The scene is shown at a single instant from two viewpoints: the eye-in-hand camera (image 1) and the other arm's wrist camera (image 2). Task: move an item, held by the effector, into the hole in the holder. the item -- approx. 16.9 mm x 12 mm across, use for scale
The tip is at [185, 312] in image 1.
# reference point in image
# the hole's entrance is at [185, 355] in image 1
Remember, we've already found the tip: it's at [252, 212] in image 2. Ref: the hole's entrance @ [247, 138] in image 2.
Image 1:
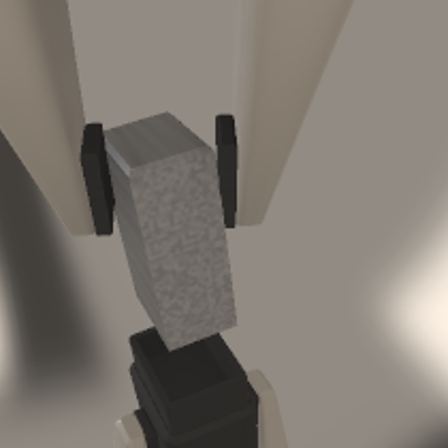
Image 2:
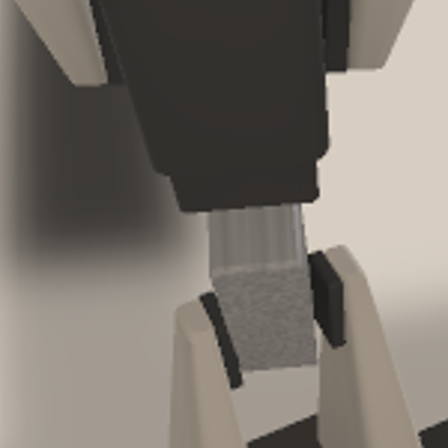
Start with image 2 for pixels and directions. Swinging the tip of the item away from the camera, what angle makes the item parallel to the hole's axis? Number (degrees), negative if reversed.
+3

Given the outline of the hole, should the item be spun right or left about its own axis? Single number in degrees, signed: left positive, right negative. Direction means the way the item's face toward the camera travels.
+1

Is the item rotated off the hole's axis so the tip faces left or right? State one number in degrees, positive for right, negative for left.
-1

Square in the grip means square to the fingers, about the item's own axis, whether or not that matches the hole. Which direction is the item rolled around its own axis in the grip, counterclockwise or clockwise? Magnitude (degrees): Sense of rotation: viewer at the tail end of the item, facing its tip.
21 deg counterclockwise

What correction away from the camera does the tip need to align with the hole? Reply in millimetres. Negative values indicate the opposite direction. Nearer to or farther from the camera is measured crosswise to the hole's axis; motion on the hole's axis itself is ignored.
+1.9

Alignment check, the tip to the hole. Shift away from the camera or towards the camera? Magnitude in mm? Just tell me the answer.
1.9 mm away

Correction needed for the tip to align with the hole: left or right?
right

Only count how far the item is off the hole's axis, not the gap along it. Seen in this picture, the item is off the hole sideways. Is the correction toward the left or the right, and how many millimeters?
Toward the right, 0.9 mm
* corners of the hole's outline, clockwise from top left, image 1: [135, 338], [198, 314], [239, 375], [170, 402]
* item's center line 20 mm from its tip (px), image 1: [165, 214]
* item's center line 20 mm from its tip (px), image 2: [268, 284]
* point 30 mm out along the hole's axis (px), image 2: [270, 271]
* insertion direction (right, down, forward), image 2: [-0.07, -0.36, -0.93]
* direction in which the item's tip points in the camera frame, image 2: [-0.07, -0.30, -0.95]
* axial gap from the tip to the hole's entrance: 12.5 mm
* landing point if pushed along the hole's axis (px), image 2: [241, 151]
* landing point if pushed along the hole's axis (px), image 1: [193, 361]

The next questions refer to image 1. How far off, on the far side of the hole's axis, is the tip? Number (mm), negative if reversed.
-1.7

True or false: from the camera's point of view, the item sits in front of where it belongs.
True

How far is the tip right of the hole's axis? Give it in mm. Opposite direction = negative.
+1.2

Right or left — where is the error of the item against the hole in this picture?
Right
